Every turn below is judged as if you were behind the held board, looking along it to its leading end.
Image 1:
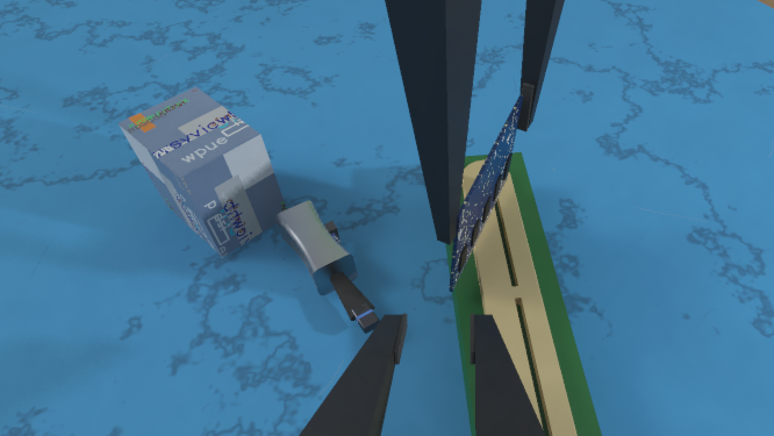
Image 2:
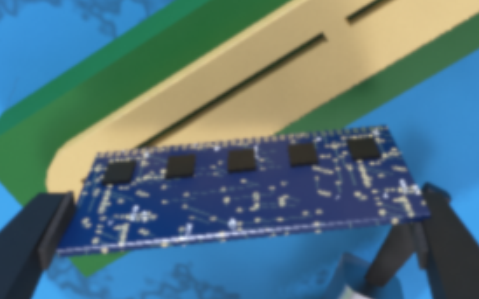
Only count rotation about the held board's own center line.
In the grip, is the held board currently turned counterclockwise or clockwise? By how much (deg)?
Counterclockwise, 4.6 degrees
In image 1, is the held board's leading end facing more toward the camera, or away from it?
Away
